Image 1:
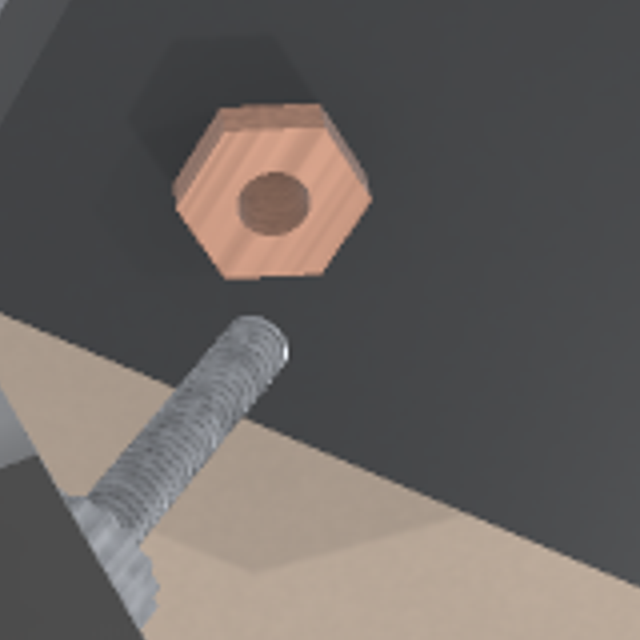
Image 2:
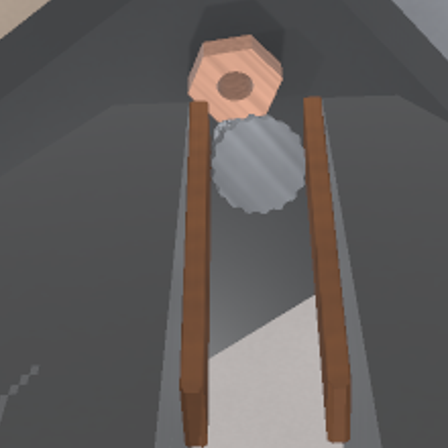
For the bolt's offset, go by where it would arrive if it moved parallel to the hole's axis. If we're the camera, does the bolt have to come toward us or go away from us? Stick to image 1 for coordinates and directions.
toward us

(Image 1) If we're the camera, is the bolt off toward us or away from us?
away from us

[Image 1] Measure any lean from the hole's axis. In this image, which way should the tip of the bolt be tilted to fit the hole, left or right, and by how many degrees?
Left, 32 degrees

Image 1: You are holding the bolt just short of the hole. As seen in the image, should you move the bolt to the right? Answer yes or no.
Yes
